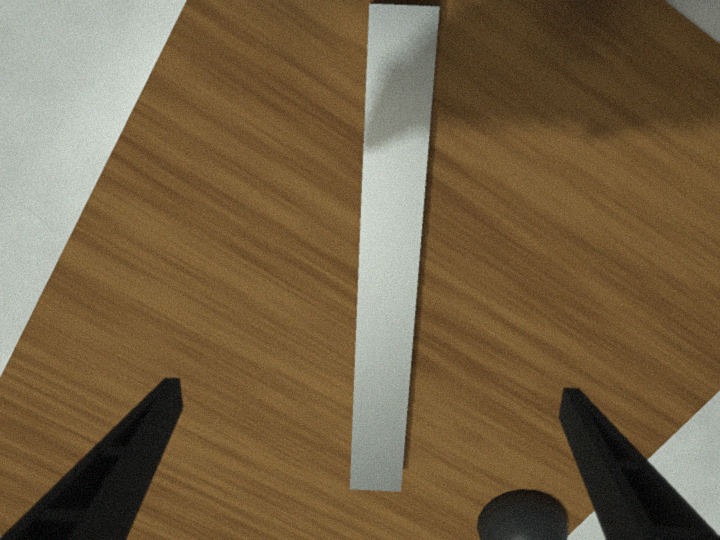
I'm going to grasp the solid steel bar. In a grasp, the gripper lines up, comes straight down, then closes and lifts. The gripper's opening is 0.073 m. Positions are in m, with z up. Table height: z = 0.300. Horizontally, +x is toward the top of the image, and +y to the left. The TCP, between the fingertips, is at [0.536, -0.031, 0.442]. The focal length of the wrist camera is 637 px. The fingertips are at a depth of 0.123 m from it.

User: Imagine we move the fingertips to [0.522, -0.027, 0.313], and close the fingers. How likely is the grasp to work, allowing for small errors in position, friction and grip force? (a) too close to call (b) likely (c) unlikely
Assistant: a
